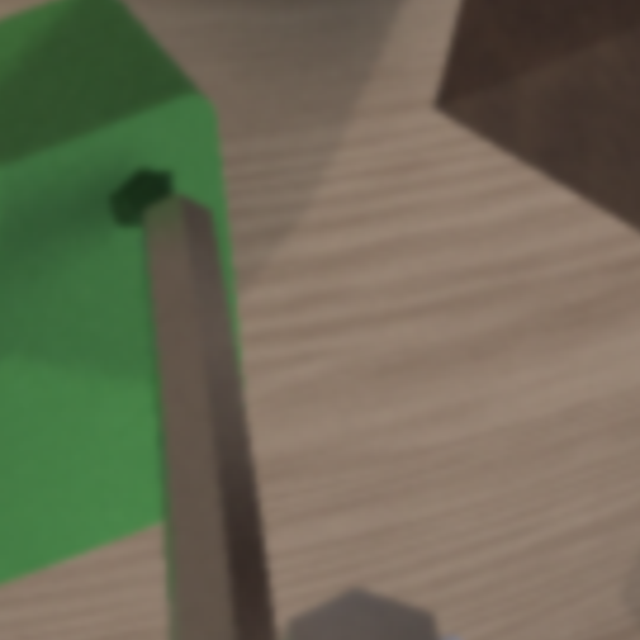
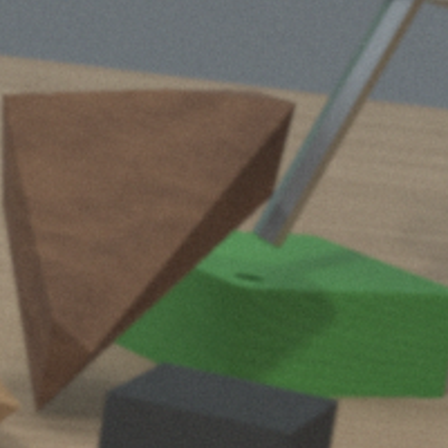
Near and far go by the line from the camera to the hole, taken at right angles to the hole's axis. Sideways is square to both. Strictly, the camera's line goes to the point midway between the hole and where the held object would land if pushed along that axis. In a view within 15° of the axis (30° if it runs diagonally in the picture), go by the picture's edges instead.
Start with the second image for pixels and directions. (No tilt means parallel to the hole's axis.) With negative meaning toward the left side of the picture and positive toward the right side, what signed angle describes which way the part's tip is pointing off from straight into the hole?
-21°
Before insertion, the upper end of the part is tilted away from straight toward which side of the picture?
Right
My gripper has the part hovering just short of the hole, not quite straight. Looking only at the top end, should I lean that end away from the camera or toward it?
Toward the camera.
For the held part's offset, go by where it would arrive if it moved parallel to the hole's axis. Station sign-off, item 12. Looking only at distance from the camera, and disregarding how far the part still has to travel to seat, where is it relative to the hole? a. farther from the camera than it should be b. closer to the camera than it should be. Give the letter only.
b
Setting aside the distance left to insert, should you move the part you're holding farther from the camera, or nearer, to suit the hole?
Farther
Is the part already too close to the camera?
Yes
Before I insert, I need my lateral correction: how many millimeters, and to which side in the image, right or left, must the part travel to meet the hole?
2.0 mm, left
